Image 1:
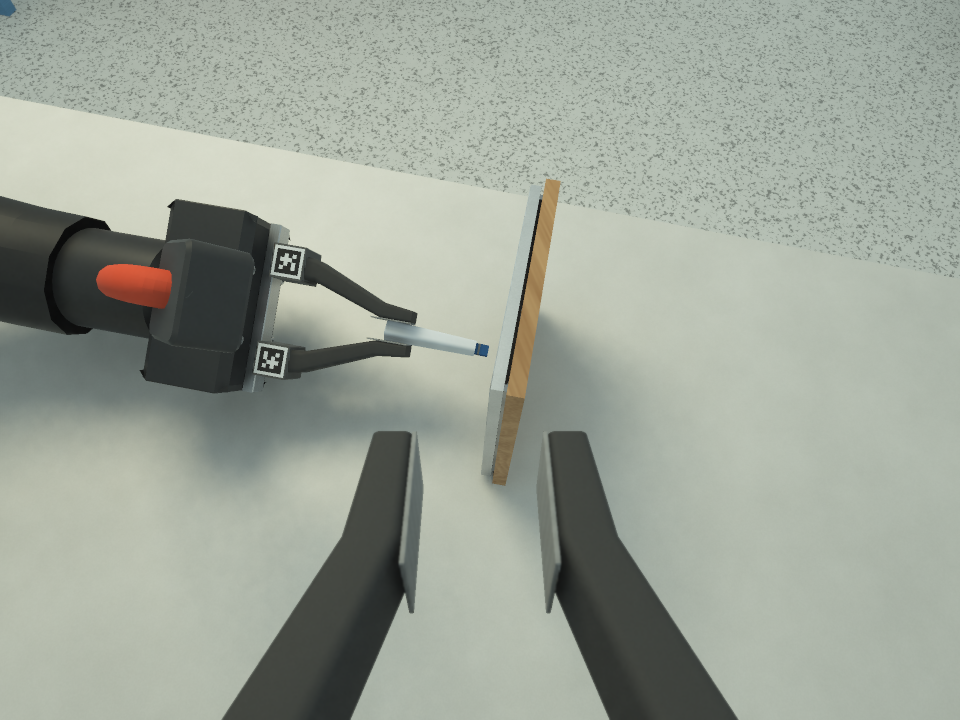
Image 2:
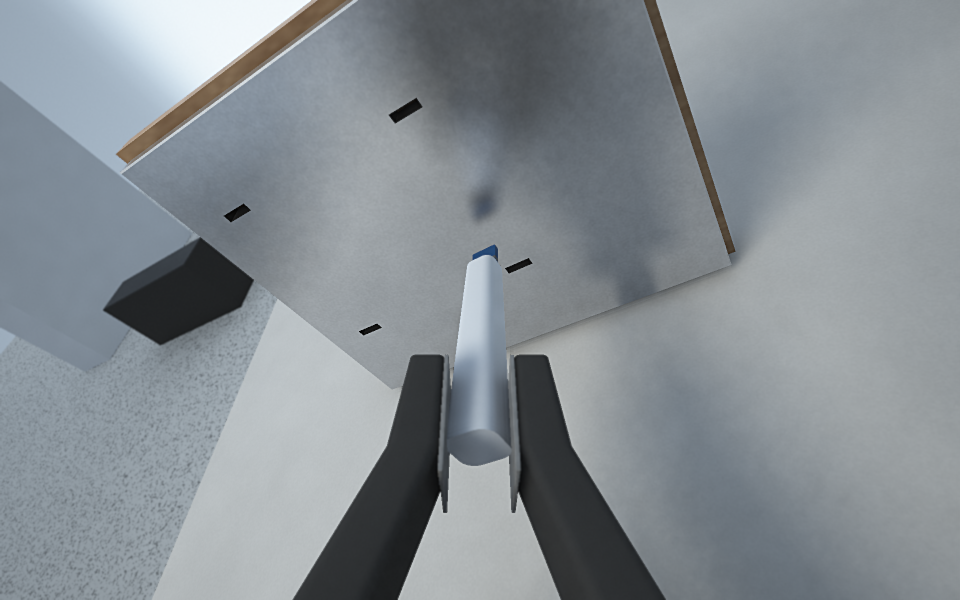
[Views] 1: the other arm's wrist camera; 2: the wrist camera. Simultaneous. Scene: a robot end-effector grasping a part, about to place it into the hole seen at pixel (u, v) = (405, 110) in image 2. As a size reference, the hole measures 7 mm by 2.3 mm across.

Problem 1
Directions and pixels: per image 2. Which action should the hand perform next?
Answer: Swing the part's tail end 2.3° right and 4.0° farther from the camera, pivoting on its tip. Shift the part 19.5 mm left and 29.4 mm closer to the camera. Then push it straight in.
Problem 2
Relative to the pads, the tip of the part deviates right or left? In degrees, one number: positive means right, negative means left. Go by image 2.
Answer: 1.8
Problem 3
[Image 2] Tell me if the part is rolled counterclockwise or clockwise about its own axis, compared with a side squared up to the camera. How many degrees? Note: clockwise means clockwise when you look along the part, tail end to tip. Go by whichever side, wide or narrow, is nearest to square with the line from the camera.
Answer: 32.8° counterclockwise
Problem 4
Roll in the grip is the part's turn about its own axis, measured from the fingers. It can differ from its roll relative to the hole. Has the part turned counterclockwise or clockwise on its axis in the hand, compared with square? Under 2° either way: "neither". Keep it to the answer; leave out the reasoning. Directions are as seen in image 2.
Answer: Counterclockwise
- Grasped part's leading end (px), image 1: x=488, y=351
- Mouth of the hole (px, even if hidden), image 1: x=505, y=317
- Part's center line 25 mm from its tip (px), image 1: x=439, y=341
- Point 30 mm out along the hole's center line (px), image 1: x=441, y=306
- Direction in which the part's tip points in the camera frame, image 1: [0.98, 0.21, 0.01]
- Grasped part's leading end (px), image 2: x=485, y=251
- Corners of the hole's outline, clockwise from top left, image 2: x=388, y=114, x=416, y=97, x=422, y=107, x=395, y=123
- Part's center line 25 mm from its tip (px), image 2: x=482, y=325
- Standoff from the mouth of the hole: 6.9 mm
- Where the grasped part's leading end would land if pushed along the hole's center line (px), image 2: x=485, y=232
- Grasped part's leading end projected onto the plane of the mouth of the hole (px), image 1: x=501, y=353
